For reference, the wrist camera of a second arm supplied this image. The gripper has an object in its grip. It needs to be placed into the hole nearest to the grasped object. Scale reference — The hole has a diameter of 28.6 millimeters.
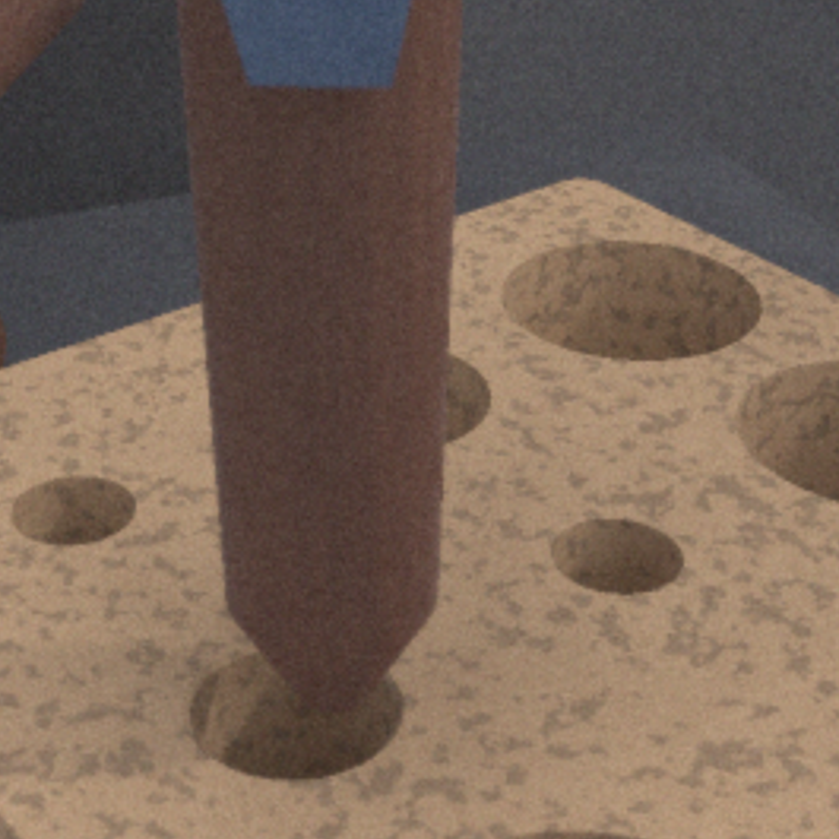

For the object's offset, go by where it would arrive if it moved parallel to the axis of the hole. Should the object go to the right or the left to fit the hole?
It should go to the left.
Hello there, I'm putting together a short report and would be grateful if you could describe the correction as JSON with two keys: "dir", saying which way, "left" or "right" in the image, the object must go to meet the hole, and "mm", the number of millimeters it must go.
{"dir": "left", "mm": 5.5}
